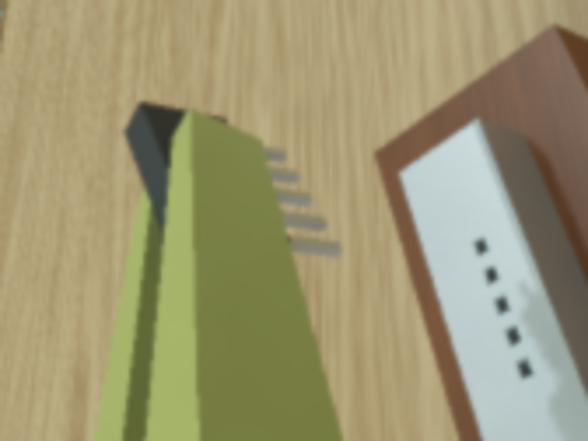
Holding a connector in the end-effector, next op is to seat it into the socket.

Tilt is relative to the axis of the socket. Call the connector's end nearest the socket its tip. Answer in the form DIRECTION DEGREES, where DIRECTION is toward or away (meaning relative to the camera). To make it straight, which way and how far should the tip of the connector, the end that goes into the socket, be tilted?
away 4

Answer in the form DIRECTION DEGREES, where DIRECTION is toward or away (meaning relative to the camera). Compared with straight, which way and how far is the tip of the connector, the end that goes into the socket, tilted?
toward 4

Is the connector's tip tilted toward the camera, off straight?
Yes.

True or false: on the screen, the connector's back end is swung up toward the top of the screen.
False

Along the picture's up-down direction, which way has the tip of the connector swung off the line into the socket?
Upward

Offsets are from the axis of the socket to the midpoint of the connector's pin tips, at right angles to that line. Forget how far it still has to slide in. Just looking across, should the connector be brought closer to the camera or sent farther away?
closer

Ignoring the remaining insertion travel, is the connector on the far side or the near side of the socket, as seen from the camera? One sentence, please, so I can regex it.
It is on the far side.

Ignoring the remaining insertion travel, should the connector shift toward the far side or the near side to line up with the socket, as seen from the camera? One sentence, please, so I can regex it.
It should shift toward the near side.

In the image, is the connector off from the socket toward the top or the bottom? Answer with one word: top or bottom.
top

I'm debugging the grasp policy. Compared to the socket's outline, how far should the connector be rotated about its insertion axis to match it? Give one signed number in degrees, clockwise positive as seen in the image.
21°

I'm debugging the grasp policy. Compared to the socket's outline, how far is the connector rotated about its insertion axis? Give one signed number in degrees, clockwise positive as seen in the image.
-21°
